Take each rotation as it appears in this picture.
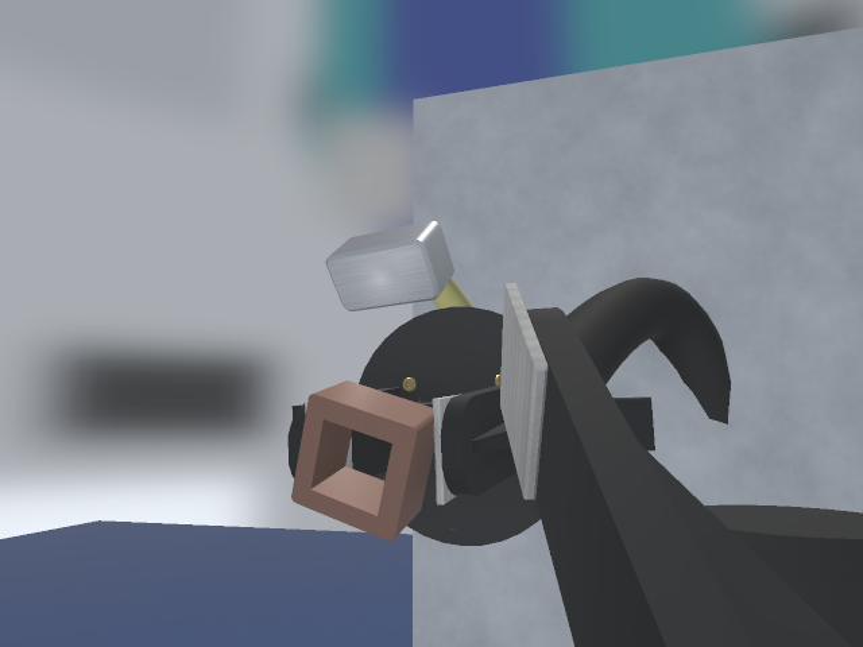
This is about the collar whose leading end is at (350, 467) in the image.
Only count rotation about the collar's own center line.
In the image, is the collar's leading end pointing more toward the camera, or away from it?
toward
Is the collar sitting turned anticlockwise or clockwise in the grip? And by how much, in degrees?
clockwise, 18.5°
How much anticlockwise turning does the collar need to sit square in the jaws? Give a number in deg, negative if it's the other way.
18.5
